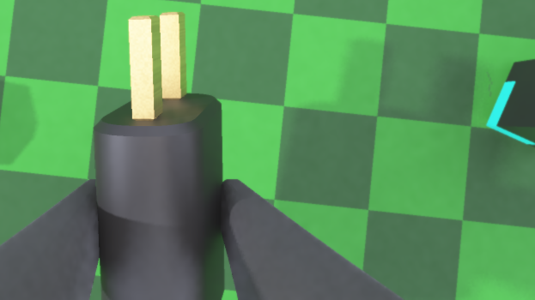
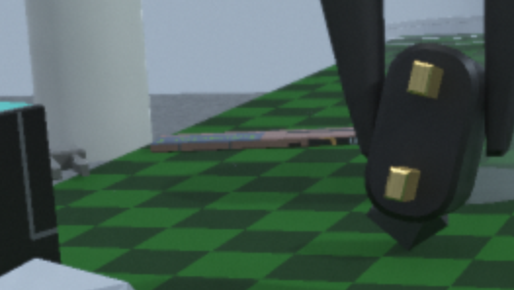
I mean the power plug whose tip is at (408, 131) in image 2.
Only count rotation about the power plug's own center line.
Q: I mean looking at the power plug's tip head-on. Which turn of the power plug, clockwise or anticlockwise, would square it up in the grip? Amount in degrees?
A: Anticlockwise, 14°

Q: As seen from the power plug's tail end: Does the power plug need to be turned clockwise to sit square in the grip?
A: Yes
